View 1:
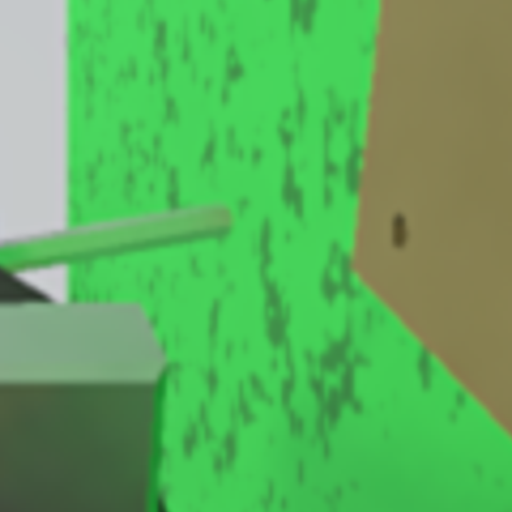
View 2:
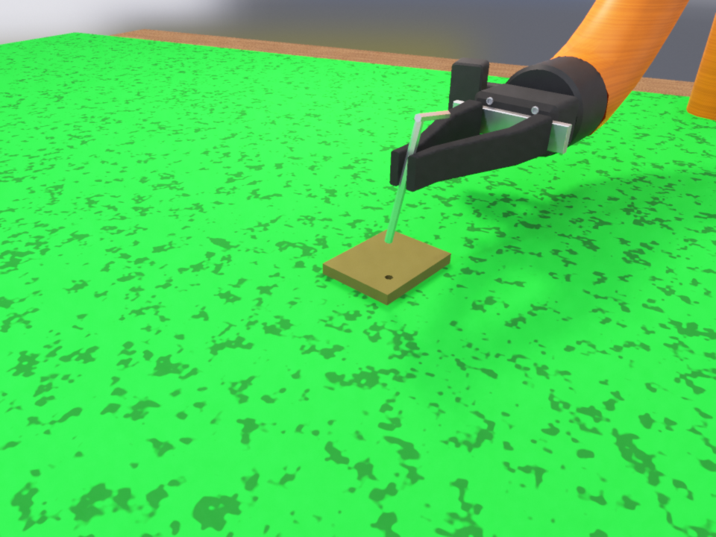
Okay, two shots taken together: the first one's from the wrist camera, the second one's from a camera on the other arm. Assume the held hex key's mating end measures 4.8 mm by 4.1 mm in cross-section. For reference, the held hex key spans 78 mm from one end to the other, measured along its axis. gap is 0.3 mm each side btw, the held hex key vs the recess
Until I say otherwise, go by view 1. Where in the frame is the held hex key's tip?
[227, 218]
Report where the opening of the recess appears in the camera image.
[399, 231]
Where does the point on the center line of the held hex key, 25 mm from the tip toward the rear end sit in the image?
[49, 249]
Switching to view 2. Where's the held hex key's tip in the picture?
[388, 242]
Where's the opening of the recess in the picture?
[388, 277]
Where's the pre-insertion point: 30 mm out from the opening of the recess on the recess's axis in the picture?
[391, 234]
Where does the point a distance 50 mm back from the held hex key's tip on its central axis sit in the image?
[408, 163]
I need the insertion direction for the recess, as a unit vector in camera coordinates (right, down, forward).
[-0.01, 0.86, 0.52]
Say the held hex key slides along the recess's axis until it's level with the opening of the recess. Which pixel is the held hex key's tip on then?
[386, 276]
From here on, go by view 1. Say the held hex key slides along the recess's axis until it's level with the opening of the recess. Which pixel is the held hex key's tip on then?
[401, 218]
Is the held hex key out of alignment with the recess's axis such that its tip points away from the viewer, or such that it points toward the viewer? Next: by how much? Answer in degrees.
Away, 5°
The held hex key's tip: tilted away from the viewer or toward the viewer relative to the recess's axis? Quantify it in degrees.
Away, 5°
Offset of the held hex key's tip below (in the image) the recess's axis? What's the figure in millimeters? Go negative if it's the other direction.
-2
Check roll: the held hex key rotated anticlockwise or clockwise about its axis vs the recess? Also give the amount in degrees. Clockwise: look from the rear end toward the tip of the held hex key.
Hard to tell from this view: somewhere between 9° clockwise and 42° anticlockwise. I'd look again from closer, or from another side.
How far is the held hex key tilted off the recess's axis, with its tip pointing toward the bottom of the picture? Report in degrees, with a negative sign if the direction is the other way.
-10
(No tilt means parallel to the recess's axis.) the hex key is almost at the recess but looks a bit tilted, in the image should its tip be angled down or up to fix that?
its tip should be angled down.
